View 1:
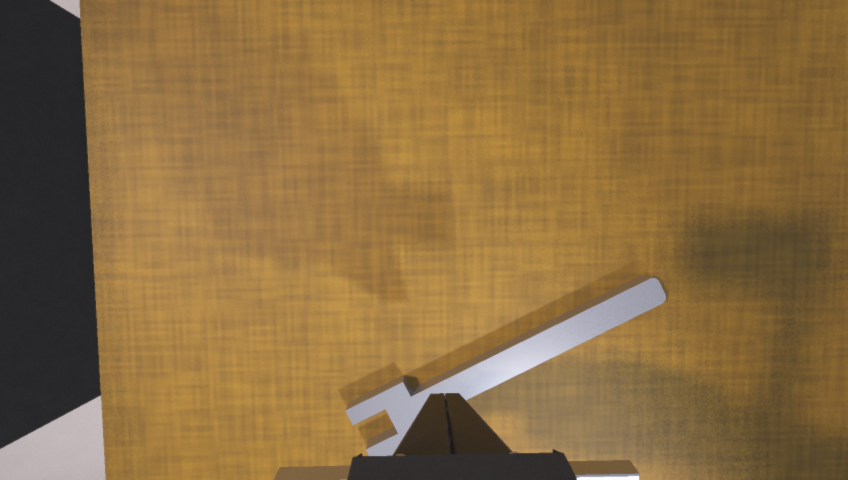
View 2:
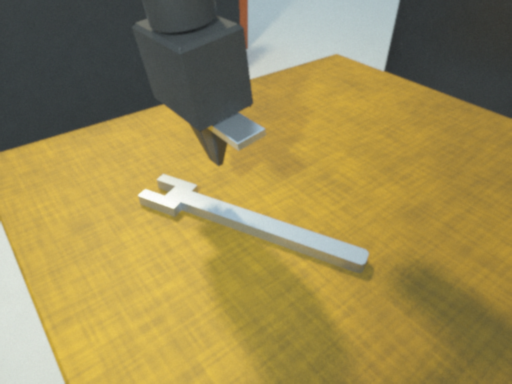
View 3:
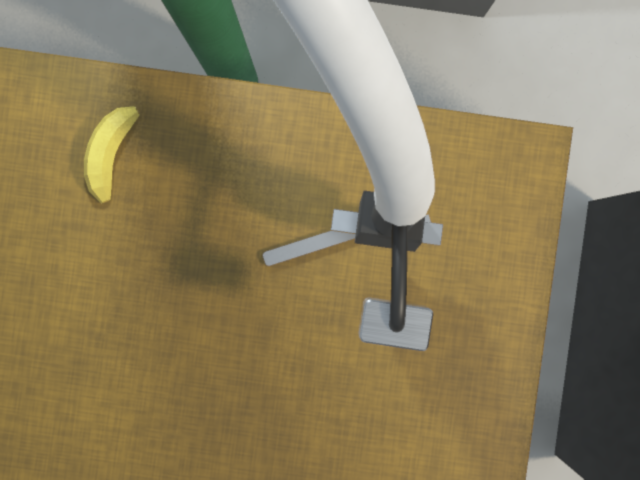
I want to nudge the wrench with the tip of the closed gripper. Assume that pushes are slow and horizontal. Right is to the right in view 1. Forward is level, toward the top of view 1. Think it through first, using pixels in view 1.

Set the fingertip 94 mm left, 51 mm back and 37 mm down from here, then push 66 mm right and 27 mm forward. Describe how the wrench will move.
Center of mass: [494, 366]
Path: [273, 452] to [391, 406]
The line of the push goes through the center of mass.
That leaves almost no lever to turn it.
Answer: It slides along with almost no turn.
